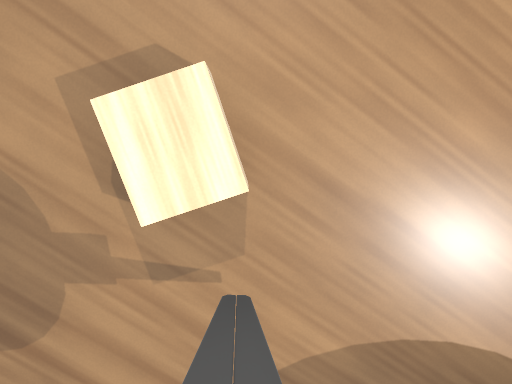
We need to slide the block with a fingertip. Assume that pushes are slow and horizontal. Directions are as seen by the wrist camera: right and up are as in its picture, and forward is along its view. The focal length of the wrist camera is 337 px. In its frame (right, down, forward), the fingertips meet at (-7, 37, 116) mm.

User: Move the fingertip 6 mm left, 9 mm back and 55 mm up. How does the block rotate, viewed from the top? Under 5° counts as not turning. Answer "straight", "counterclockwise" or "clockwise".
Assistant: counterclockwise
